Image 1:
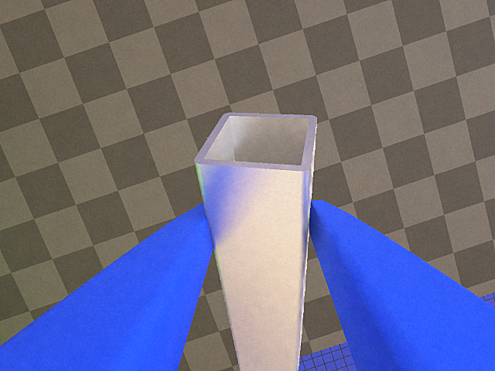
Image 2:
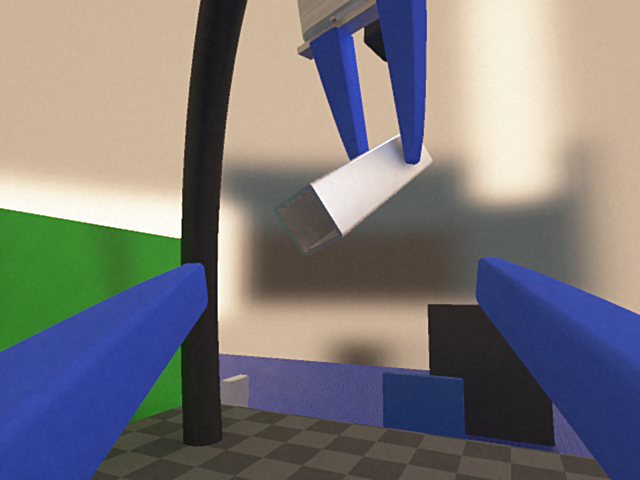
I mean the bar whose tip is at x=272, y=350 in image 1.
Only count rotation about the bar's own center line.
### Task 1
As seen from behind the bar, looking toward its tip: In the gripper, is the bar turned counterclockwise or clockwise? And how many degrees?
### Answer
clockwise, 11.8°
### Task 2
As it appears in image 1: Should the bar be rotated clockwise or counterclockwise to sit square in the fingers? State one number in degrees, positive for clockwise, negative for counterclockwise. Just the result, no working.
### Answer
-11.8
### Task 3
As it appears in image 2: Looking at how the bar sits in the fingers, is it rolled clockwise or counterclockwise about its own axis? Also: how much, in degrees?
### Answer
counterclockwise, 11.8°
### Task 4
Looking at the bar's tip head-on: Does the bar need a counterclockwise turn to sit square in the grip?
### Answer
no
